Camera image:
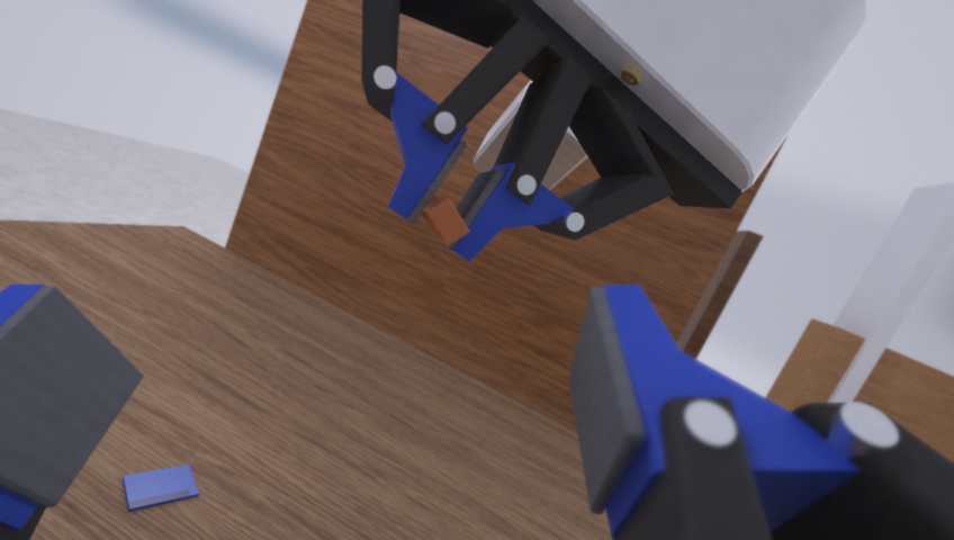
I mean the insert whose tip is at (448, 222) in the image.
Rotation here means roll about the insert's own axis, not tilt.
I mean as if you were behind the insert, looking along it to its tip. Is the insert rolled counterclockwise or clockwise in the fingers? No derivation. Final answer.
counterclockwise
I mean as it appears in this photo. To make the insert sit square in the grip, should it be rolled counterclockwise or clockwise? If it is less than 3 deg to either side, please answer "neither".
counterclockwise
